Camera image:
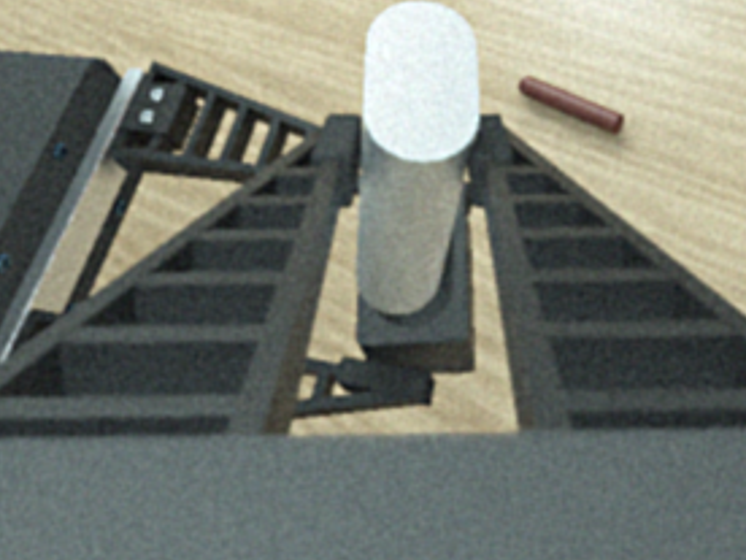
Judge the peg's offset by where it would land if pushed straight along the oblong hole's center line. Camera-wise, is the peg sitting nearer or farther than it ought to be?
nearer

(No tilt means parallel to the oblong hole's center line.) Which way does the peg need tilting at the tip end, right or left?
Right
